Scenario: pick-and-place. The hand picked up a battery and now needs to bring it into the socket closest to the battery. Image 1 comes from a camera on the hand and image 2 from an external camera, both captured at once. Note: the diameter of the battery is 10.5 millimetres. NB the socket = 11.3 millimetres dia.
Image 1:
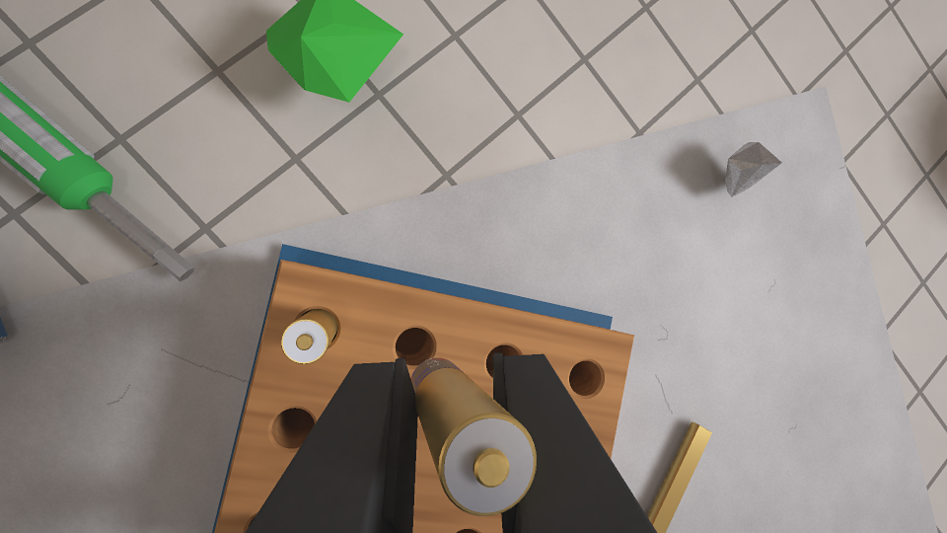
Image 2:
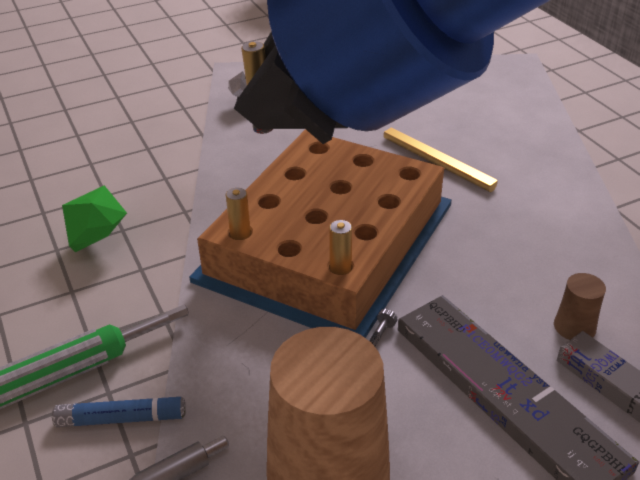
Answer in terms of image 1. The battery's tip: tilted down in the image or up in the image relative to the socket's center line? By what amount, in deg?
down, 3°
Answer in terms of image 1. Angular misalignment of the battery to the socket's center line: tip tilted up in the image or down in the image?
down
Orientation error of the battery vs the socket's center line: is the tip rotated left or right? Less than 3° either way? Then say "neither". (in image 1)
neither
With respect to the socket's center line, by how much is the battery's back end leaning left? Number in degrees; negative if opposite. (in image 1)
1
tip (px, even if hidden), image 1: (436, 384)
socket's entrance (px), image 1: (414, 347)
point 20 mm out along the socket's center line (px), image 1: (422, 359)
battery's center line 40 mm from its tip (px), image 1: (481, 452)
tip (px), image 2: (263, 128)
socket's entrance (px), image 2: (268, 201)
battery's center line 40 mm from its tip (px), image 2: (253, 54)
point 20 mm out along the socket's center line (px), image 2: (266, 170)
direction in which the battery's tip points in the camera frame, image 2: [0.07, 0.76, 0.65]
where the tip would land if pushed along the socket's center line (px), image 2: (268, 201)
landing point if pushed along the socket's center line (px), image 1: (413, 347)
